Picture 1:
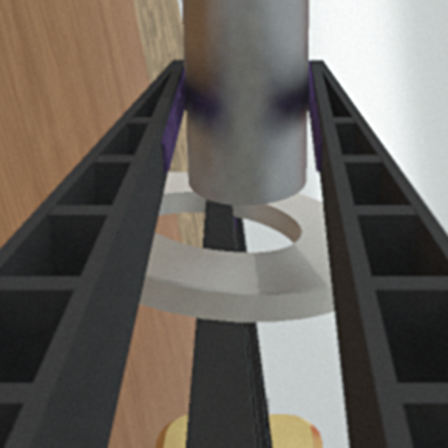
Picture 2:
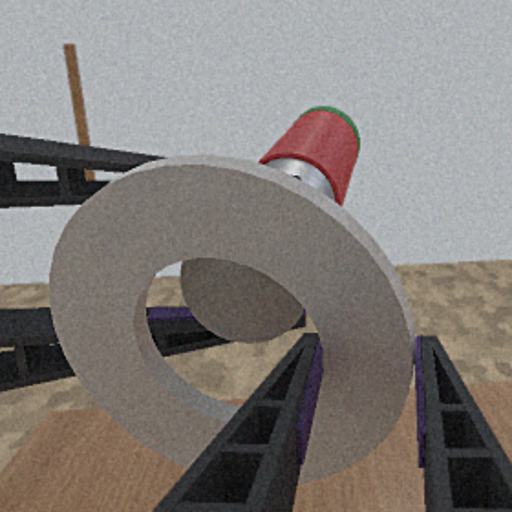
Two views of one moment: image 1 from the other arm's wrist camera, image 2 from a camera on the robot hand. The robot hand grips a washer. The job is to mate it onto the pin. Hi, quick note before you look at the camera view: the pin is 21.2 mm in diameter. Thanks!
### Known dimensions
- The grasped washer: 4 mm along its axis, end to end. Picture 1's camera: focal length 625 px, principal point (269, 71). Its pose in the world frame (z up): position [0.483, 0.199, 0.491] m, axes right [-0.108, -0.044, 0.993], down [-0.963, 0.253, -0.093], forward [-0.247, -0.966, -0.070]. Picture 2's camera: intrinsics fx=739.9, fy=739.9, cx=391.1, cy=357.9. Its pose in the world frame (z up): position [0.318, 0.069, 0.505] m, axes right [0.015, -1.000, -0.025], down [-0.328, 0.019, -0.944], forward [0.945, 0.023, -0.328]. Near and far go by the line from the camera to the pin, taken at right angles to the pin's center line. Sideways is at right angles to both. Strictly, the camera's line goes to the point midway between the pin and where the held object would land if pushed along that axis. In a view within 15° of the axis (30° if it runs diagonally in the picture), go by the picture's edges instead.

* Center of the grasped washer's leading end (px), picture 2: (237, 332)
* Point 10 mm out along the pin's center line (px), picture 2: (231, 307)
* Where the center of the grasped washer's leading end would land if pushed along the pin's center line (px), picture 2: (246, 313)
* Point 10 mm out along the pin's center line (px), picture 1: (248, 228)
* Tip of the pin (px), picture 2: (244, 284)
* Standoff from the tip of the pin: 8.0 mm
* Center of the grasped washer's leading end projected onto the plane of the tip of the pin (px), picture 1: (219, 178)

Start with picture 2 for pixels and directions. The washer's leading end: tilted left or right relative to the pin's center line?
Right

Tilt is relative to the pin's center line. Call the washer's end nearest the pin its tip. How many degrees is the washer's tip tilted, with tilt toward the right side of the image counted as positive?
3°
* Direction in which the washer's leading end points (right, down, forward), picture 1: [0.15, -0.98, -0.10]
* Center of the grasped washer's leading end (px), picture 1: (220, 218)

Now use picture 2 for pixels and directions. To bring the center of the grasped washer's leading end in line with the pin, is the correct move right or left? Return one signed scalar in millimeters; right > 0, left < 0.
-2.5

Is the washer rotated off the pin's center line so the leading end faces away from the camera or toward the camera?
Toward

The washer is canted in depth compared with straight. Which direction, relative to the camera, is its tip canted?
Toward the camera
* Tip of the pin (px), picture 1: (247, 178)

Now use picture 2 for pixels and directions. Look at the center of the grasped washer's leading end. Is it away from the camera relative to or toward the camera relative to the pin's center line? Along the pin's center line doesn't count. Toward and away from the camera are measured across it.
Away

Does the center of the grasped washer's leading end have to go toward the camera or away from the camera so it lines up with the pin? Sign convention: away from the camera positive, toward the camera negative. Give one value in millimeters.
-4.4
